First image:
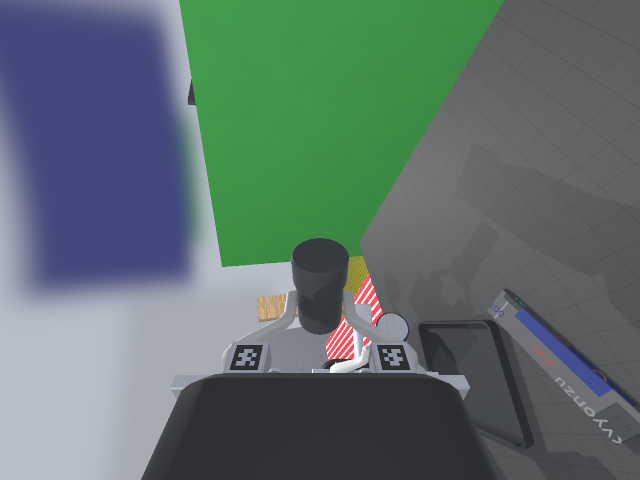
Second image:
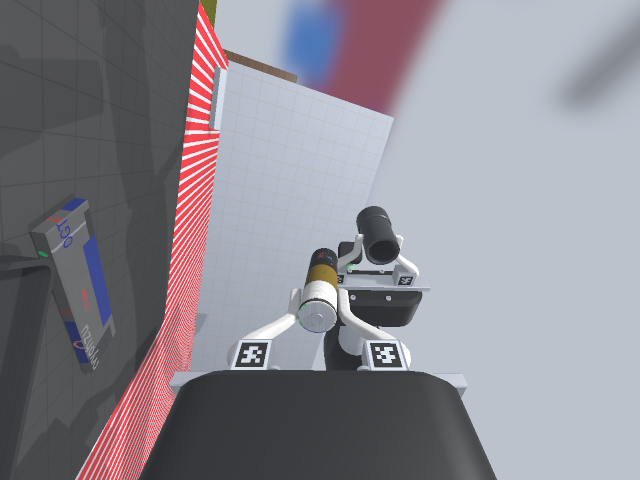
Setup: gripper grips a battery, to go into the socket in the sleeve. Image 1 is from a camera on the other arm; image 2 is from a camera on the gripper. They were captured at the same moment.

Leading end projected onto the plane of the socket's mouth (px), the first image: (394, 320)
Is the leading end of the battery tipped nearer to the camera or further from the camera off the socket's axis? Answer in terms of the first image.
Nearer
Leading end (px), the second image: (324, 259)
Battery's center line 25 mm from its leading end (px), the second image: (322, 275)
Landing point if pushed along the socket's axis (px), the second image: (324, 254)
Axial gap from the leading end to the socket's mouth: 6.7 mm
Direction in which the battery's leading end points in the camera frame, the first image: [-0.09, -0.64, -0.76]
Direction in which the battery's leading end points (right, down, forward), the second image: [0.07, -0.37, 0.93]
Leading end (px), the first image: (392, 327)
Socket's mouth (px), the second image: (382, 252)
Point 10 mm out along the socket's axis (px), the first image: (320, 325)
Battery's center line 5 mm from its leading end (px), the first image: (391, 330)
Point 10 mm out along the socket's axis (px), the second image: (385, 260)
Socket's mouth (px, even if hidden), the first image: (320, 315)
